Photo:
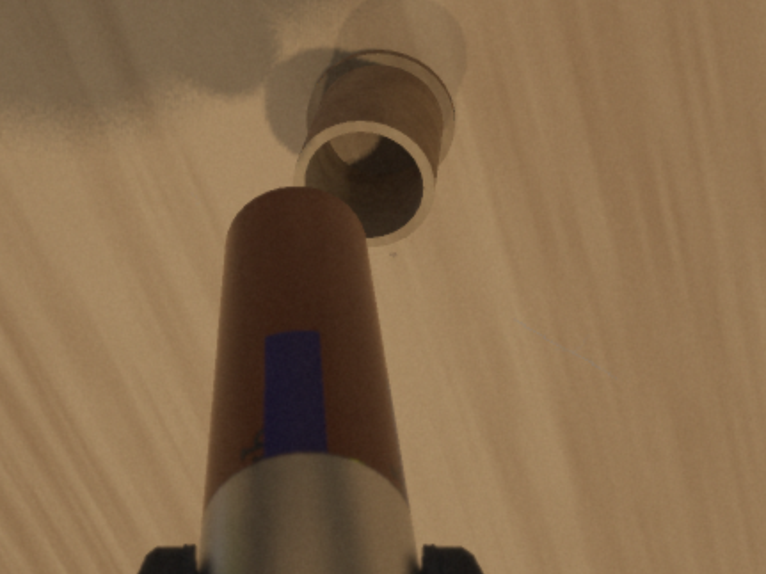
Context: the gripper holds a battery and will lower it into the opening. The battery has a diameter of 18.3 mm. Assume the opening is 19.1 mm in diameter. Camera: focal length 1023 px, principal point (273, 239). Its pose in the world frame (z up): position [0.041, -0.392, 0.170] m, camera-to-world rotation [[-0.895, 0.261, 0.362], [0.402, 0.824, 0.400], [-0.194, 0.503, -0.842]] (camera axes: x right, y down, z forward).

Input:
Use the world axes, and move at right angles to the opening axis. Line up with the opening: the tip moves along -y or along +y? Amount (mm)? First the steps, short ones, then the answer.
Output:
Move right ≈ 6.7 mm, along [-0.80, 0.60, 0.00]
Move farther from the camera ≈ 6.1 mm, along [0.60, 0.80, 0.00]
y: 6.7 × 0.6 + 6.1 × 0.8 = 8.9 mm
Answer: +y, 8.9 mm
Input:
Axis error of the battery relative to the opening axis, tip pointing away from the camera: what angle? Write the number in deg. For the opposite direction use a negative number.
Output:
4
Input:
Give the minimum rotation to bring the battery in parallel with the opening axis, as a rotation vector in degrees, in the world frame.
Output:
[3, 11, 0]
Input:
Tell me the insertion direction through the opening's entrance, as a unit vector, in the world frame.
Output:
[0.00, 0.00, -1.00]
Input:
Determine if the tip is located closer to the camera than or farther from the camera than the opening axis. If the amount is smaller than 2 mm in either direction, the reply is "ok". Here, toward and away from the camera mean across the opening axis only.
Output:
closer
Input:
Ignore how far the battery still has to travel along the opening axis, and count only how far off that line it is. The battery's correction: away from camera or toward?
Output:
Away from the camera.
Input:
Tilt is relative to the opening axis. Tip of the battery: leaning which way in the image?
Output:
Left
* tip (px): (295, 248)
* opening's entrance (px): (363, 186)
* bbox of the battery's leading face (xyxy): [225, 184, 366, 307]
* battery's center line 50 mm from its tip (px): (306, 531)
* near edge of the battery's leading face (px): (312, 186)
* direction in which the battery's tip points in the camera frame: [0.00, -0.49, 0.87]
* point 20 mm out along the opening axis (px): (346, 250)
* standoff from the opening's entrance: 32.8 mm
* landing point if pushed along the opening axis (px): (332, 141)
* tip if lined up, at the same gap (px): (333, 299)
